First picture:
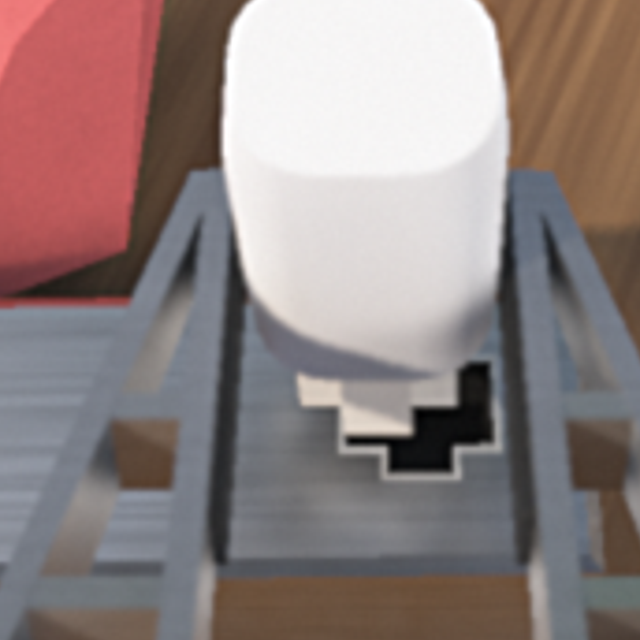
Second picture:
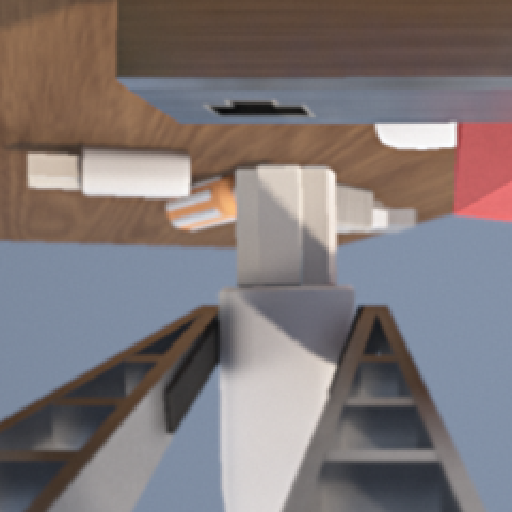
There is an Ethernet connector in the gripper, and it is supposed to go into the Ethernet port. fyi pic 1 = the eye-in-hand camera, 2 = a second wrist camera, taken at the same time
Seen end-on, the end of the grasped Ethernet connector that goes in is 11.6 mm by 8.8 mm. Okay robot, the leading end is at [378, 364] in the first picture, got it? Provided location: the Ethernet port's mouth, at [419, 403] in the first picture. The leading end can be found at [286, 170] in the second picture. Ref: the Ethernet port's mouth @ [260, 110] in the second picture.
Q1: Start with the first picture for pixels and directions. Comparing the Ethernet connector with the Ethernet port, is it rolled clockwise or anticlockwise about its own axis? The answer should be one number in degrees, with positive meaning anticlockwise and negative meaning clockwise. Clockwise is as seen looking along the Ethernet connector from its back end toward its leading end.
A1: -1
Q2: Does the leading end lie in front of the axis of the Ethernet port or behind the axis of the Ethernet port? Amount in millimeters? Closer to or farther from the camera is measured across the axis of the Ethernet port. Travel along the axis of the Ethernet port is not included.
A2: behind, 0.5 mm
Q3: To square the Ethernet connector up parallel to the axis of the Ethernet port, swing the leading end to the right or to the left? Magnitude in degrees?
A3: left, 1°
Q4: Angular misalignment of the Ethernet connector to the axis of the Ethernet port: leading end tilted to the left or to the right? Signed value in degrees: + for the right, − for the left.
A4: 1
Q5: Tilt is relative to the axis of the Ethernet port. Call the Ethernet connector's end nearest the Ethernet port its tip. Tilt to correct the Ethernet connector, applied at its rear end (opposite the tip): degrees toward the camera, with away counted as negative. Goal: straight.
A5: 2°
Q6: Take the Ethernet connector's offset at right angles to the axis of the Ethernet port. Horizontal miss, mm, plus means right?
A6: -3.3 mm
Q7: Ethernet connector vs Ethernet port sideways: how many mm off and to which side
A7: 3.3 mm, left
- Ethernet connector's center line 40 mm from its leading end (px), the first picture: [365, 117]
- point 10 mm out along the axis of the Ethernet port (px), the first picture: [421, 362]
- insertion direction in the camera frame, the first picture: [0.00, 0.51, 0.86]
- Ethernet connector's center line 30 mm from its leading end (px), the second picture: [290, 403]
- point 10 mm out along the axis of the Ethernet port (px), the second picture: [259, 187]
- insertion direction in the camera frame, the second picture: [0.00, -1.00, 0.07]
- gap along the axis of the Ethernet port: 7.6 mm
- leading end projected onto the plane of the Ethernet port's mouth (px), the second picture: [286, 111]
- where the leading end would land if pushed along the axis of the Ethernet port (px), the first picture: [378, 396]
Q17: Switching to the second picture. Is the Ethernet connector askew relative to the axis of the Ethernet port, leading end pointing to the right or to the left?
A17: left
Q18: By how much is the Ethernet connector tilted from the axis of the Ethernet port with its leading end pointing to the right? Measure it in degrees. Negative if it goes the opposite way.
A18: -2
